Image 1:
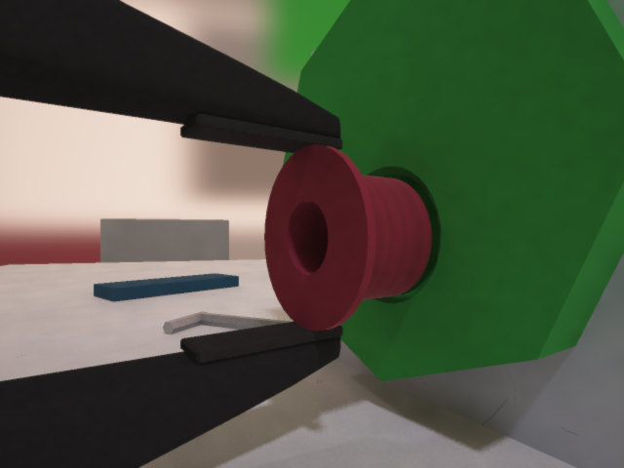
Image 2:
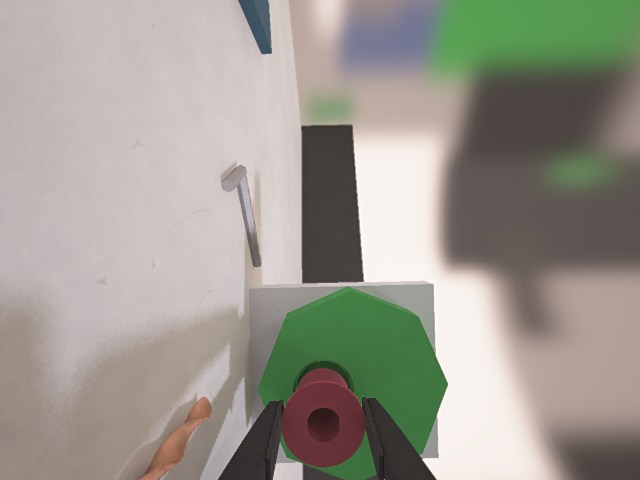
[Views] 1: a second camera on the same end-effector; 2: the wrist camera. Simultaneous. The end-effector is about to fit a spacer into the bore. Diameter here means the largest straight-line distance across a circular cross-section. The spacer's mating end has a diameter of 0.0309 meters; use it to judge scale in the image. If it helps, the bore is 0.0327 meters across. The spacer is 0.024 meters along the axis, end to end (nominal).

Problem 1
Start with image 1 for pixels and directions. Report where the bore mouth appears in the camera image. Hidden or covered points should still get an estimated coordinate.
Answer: (384, 234)

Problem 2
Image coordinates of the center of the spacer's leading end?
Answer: (383, 237)

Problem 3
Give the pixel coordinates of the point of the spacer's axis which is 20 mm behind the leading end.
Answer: (321, 237)

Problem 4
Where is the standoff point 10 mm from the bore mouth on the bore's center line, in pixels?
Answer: (355, 234)

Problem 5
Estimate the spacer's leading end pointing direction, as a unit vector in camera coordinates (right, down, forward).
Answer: [0.83, 0.00, 0.56]

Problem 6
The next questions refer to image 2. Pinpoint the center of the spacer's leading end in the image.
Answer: (322, 394)

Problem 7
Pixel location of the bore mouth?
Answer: (323, 389)

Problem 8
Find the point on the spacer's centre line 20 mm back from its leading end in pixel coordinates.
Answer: (323, 418)

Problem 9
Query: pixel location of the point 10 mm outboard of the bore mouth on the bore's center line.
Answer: (323, 400)

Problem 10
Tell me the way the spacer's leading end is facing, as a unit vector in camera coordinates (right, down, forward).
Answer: [-0.01, 0.01, 1.00]

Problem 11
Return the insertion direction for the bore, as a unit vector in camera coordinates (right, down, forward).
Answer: [-0.01, 0.01, 1.00]

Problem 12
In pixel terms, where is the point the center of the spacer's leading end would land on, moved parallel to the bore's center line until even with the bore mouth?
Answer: (322, 392)

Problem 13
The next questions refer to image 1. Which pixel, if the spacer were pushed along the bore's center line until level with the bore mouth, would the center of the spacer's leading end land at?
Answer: (388, 237)

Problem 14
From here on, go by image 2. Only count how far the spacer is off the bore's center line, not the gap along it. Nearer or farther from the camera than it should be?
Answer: farther

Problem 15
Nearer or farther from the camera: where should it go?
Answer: nearer
